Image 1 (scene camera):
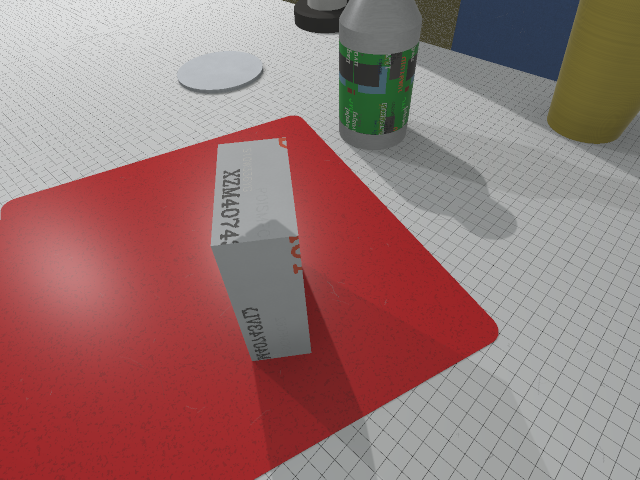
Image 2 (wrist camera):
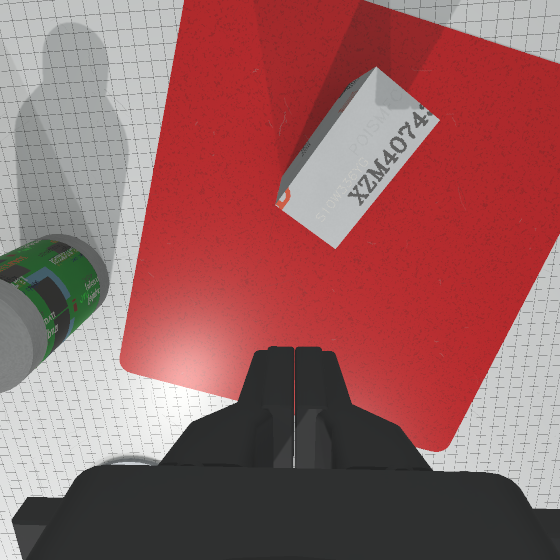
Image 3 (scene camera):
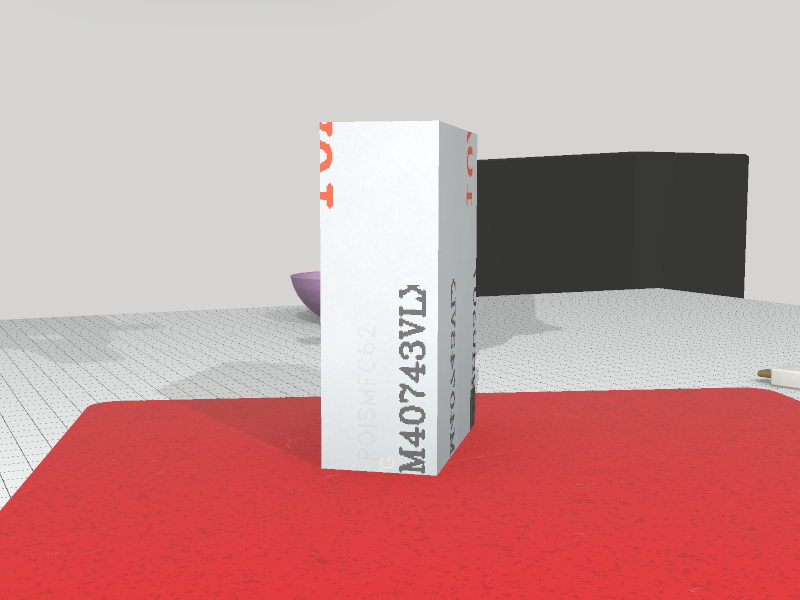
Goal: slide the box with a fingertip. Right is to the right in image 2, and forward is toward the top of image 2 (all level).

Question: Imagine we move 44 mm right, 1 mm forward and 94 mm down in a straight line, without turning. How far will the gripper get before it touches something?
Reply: All the way
